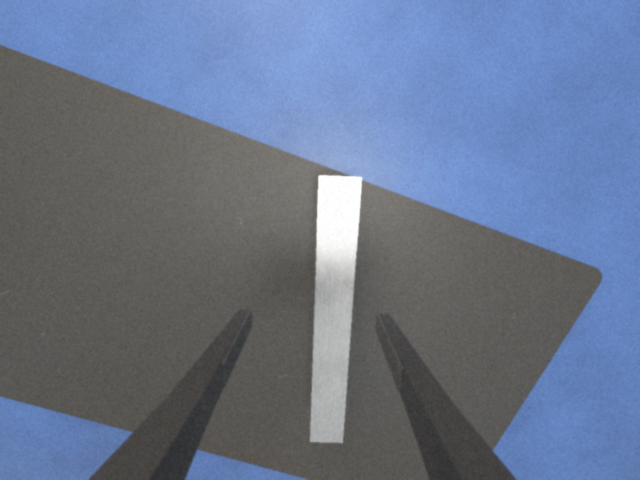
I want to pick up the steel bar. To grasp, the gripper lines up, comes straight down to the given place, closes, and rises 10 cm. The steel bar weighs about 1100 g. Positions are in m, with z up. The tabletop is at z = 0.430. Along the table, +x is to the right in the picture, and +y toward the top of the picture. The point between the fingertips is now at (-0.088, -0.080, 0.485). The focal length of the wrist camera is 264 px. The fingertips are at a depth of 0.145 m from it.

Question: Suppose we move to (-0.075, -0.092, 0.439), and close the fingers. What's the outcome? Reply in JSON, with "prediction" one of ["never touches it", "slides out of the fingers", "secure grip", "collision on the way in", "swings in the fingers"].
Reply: {"prediction": "secure grip"}

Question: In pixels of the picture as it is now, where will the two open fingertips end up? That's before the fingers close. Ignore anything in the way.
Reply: (287, 299) and (380, 302)
